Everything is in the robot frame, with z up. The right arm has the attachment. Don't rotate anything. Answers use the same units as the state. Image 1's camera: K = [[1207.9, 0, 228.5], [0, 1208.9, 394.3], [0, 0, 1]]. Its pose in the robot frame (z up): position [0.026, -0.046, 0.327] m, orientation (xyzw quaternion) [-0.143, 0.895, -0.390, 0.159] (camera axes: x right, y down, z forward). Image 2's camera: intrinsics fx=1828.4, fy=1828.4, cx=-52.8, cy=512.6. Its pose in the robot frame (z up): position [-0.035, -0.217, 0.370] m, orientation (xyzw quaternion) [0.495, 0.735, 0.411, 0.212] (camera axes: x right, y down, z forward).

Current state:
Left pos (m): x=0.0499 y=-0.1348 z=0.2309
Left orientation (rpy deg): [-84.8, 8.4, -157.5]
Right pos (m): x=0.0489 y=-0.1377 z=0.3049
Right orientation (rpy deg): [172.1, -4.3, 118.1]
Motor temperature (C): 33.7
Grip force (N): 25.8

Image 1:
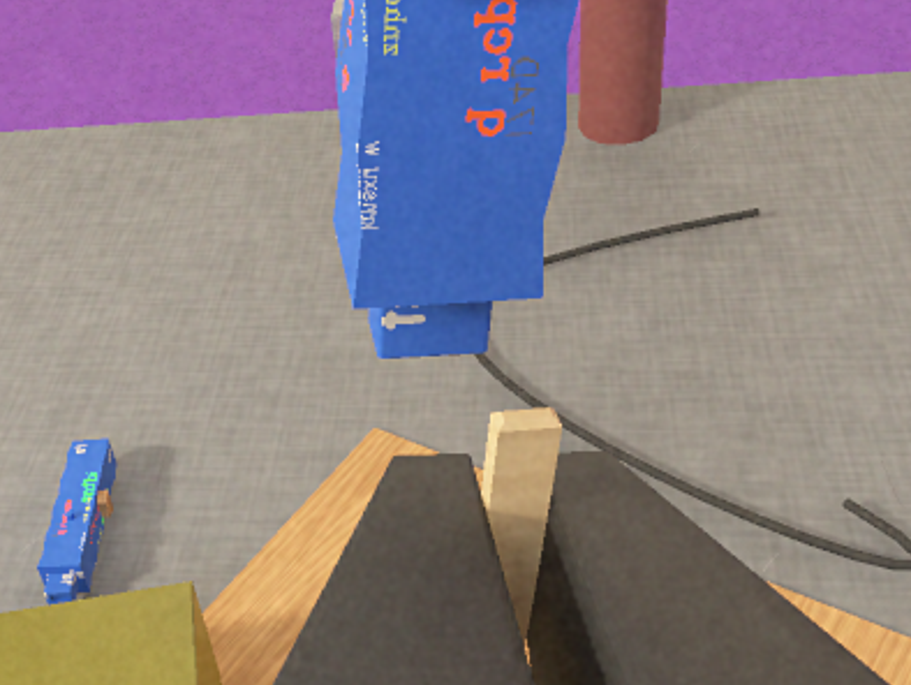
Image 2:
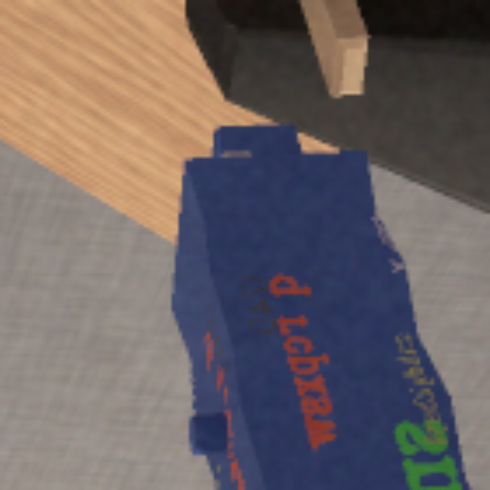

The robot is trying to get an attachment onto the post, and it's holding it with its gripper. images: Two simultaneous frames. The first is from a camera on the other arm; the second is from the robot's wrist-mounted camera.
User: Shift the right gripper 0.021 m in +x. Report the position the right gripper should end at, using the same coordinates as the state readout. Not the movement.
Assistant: x=0.0699 y=-0.1377 z=0.3049
